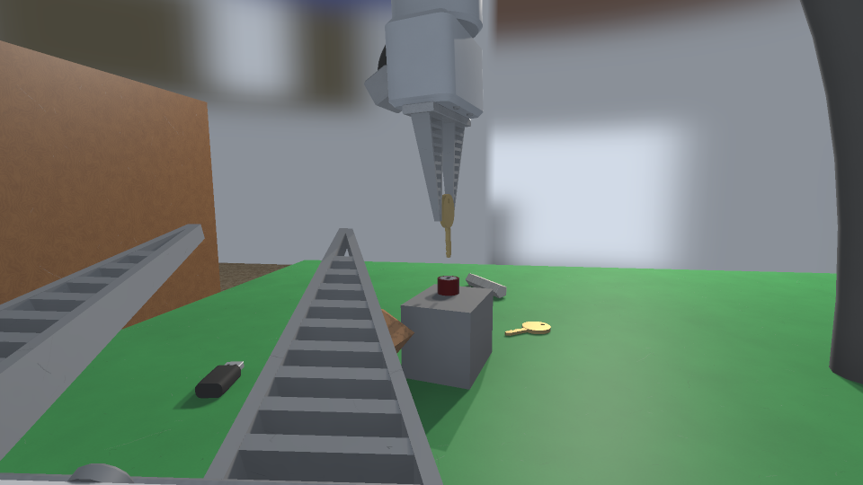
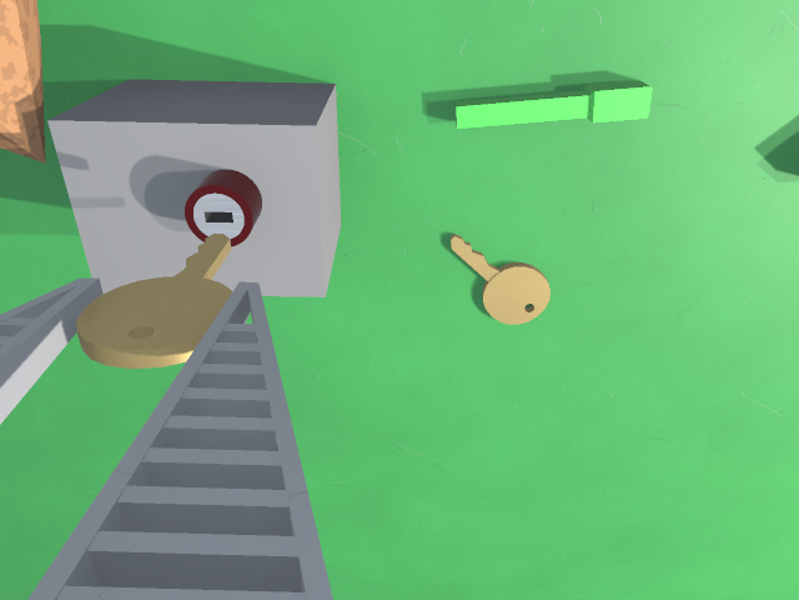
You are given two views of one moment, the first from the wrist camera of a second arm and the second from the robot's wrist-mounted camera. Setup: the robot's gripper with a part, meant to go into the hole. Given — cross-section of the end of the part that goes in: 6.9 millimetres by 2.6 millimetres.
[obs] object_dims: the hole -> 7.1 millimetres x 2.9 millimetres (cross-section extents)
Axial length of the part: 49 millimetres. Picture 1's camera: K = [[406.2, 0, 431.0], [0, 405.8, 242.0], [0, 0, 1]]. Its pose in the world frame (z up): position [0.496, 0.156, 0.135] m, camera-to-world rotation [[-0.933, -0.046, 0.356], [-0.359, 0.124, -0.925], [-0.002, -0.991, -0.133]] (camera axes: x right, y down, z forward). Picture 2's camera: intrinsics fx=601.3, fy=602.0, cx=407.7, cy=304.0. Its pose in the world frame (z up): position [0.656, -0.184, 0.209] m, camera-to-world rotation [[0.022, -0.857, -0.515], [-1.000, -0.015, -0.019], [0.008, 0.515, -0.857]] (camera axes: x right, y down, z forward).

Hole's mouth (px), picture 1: (448, 277)
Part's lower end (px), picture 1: (448, 257)
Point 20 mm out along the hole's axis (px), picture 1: (448, 252)
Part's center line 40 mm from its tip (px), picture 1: (446, 206)
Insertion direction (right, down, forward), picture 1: [0.00, 0.99, 0.13]
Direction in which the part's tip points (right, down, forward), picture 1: [0.04, 0.99, 0.14]
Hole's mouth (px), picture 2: (218, 217)
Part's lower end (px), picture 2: (219, 238)
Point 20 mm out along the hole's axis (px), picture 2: (195, 251)
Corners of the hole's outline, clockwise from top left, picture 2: (204, 211), (232, 212), (233, 222), (205, 222)
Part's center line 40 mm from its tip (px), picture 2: (152, 328)
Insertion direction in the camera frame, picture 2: [-0.01, -0.52, 0.86]
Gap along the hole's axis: 1.56 cm
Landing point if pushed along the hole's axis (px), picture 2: (235, 213)
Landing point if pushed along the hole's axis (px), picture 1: (448, 276)
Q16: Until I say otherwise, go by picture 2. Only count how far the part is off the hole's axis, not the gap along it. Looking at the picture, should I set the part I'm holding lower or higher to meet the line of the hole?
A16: lower
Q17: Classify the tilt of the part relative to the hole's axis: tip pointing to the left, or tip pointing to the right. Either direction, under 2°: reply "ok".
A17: ok
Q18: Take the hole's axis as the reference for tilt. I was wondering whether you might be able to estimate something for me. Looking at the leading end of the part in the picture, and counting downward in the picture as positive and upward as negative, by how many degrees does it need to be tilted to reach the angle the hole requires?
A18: -1.9°
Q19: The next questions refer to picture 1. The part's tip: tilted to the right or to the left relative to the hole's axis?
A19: Right
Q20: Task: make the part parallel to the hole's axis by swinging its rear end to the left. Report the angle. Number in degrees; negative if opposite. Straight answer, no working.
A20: -2.2
